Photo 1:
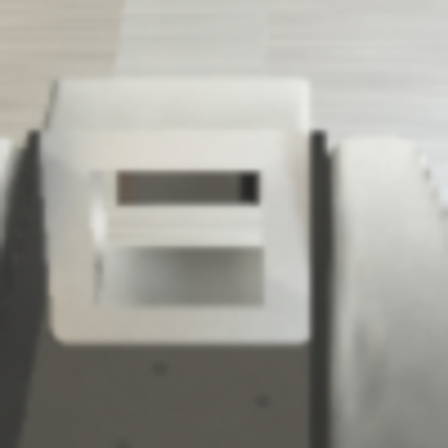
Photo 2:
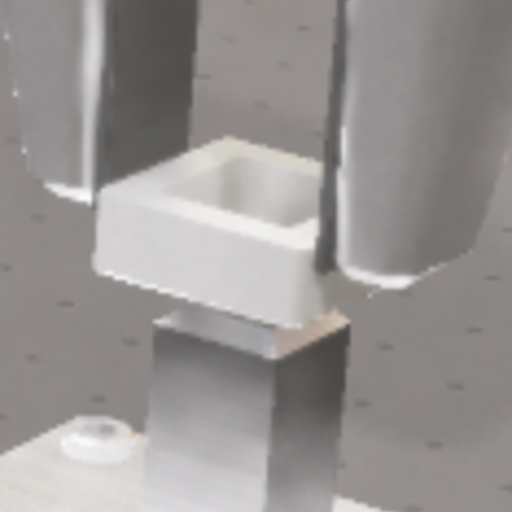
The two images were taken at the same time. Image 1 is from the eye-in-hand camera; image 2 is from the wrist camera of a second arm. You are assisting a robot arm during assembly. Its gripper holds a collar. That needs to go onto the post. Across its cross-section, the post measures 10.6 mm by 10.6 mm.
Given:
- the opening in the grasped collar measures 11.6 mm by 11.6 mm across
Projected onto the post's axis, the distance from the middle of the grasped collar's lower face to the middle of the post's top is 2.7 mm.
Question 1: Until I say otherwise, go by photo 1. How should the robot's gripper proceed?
It's lined up and straight, so push it straight on.
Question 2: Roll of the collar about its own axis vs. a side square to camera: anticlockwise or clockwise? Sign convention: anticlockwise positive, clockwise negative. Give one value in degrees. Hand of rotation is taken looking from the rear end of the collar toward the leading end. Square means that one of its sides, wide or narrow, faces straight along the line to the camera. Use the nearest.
6
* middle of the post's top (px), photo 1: (186, 159)
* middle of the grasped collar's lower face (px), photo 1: (183, 181)
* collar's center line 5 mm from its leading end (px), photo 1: (179, 227)
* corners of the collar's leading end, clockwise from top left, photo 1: (50, 75), (310, 75), (310, 282), (63, 282)
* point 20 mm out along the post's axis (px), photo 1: (166, 356)
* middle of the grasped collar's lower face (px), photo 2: (257, 271)
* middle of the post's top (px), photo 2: (255, 304)
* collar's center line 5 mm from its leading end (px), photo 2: (262, 207)
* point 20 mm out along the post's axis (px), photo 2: (277, 47)
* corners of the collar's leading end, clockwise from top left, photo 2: (89, 271), (220, 213), (422, 270), (296, 332)
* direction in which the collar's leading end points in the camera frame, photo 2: [-0.07, 0.93, 0.36]
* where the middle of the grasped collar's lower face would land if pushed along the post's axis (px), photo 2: (254, 304)
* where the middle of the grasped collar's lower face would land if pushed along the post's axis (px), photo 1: (186, 158)
